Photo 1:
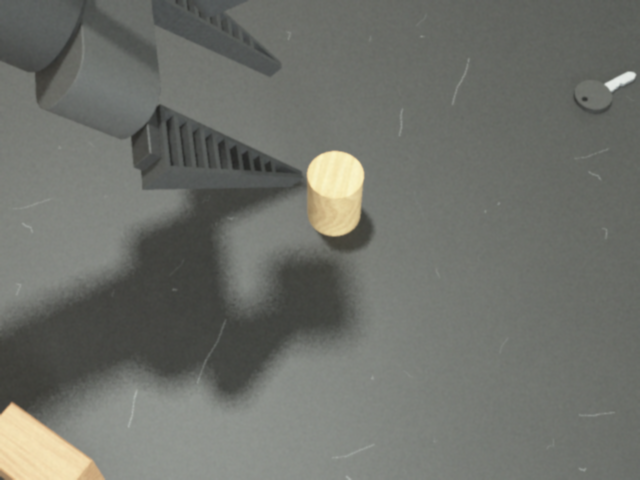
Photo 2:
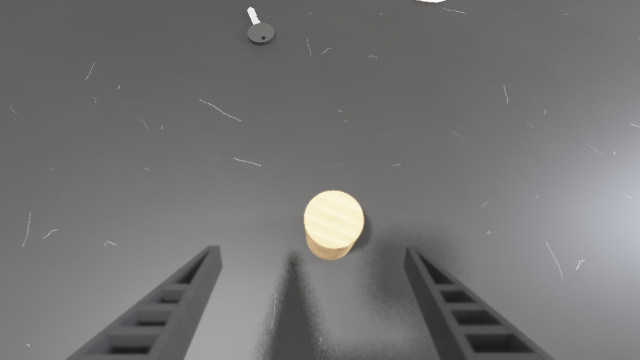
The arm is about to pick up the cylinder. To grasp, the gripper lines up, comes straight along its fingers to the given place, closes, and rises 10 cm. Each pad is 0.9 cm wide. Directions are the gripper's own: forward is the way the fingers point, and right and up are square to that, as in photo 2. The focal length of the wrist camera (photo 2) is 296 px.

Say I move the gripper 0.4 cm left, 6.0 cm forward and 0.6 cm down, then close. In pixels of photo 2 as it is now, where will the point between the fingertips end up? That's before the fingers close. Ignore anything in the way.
[307, 200]

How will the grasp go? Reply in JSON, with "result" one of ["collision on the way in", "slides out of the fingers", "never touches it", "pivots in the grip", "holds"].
{"result": "holds"}

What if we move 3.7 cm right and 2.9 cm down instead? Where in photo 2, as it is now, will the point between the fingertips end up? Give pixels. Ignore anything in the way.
[404, 317]

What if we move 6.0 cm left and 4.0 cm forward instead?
[190, 205]

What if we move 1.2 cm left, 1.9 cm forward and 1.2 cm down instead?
[286, 253]

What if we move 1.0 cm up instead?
[313, 232]

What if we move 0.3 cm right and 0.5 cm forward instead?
[320, 248]

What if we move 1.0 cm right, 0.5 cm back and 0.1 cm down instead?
[343, 267]

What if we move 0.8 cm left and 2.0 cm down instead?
[293, 299]

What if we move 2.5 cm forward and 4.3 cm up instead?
[314, 124]
